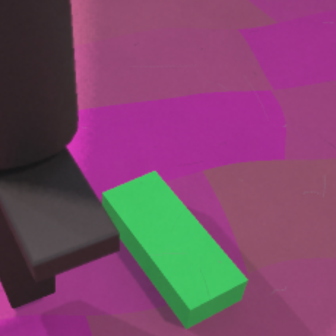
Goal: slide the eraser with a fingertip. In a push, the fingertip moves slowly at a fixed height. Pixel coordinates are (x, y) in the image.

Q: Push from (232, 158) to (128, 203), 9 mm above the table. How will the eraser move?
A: It slides, and turns counterclockwise by about 35° (seen from above).
